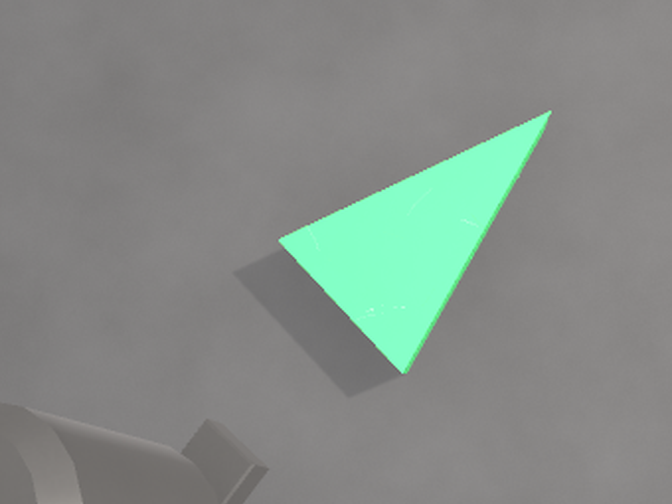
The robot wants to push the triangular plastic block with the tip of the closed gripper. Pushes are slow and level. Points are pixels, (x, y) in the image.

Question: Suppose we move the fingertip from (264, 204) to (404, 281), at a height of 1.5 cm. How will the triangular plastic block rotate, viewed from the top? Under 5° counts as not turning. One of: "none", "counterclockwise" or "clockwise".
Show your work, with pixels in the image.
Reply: In the image, it goes mostly right.
The center of mass is at (412, 246).
The push's line passes below the center of mass.
Pushing right, below the center of mass, turns it counterclockwise.
Answer: counterclockwise
